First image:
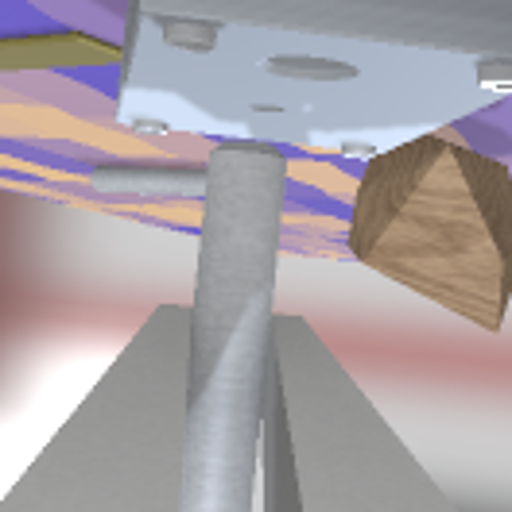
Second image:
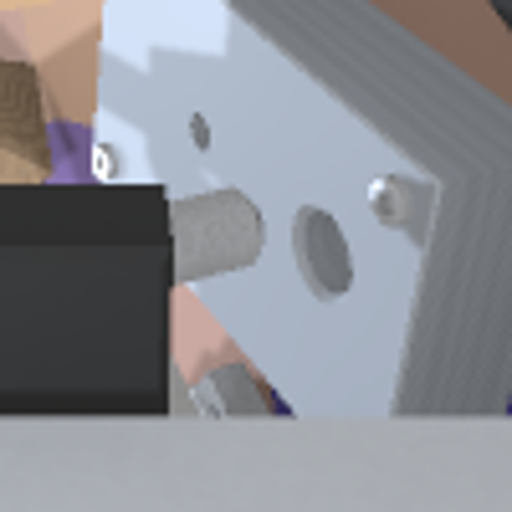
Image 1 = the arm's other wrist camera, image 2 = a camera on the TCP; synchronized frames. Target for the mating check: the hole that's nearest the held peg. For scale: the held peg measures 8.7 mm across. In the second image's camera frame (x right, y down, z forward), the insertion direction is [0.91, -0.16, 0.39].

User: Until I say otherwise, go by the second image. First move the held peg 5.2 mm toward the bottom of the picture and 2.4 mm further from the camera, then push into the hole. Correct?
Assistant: Yes. It's already straight, so go ahead.
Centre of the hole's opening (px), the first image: [308, 68]
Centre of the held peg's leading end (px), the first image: [249, 144]
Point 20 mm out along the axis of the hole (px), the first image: [291, 246]
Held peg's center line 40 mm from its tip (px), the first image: [211, 506]
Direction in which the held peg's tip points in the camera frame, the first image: [0.11, -0.99, 0.09]
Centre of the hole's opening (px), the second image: [321, 254]
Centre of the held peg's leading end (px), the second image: [249, 224]
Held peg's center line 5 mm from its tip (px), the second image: [210, 234]
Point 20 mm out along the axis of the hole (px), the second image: [165, 297]
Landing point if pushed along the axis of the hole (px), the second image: [318, 206]
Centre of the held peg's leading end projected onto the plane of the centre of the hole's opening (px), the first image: [257, 65]
